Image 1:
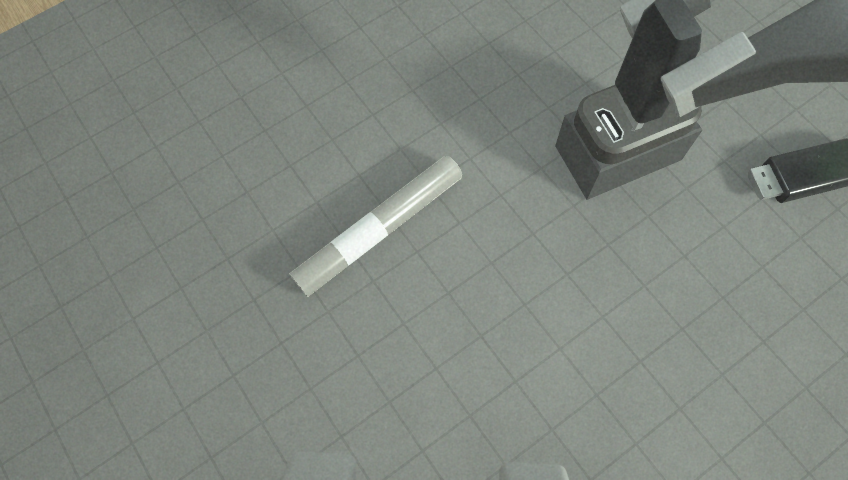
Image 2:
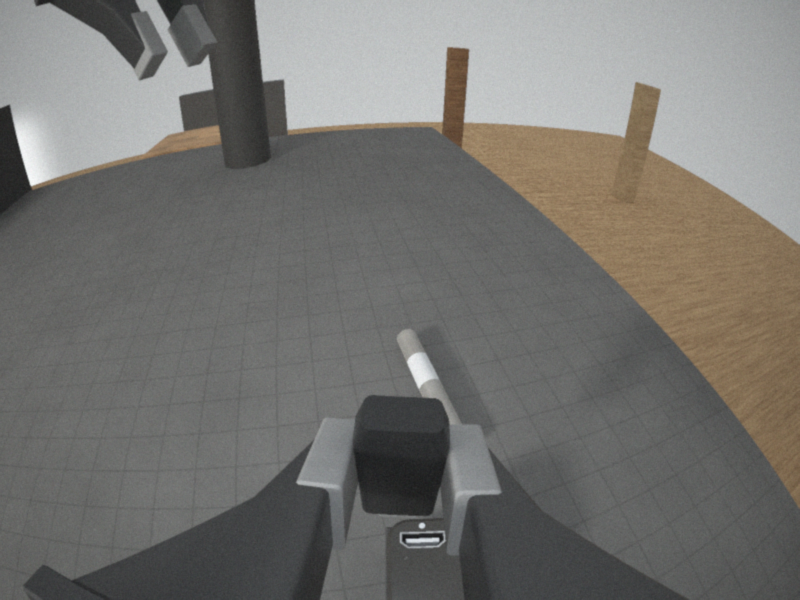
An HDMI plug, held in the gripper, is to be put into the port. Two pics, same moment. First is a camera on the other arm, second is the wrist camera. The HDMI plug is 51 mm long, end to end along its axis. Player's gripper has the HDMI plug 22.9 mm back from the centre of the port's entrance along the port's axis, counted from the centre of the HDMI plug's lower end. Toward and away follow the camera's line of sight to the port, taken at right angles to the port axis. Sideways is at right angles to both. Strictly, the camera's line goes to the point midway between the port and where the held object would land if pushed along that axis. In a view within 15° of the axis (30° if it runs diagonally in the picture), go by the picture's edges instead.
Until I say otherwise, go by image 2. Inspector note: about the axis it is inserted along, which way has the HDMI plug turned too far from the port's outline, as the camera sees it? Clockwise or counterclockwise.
clockwise
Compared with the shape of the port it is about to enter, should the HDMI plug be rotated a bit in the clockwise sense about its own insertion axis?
No
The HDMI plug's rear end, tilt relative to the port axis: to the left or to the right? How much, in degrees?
0°
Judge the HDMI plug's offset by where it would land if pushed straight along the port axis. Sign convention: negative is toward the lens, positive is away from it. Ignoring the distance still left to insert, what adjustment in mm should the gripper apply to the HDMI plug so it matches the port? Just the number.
-1.0
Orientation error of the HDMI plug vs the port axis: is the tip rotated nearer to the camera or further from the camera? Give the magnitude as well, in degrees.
0°
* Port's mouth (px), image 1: [610, 124]
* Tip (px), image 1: [631, 112]
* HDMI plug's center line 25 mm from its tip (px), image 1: [651, 70]
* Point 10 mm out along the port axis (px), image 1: [616, 110]
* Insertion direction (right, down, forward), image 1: [0.03, 0.37, 0.93]
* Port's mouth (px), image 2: [422, 539]
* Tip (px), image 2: [397, 510]
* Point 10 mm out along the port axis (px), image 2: [425, 531]
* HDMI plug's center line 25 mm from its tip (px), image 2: [399, 473]
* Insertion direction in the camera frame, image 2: [-0.02, 0.79, 0.61]
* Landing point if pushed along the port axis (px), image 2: [396, 533]
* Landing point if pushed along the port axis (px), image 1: [616, 144]
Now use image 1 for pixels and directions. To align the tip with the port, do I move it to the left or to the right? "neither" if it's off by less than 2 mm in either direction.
Left
